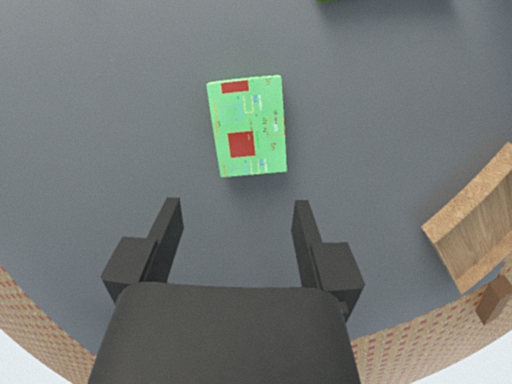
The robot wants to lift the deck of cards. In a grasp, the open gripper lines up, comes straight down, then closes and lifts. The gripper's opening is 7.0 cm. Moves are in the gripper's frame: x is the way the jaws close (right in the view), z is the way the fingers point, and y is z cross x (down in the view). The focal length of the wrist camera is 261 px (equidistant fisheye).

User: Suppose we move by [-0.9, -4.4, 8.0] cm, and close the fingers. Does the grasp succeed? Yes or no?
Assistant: No
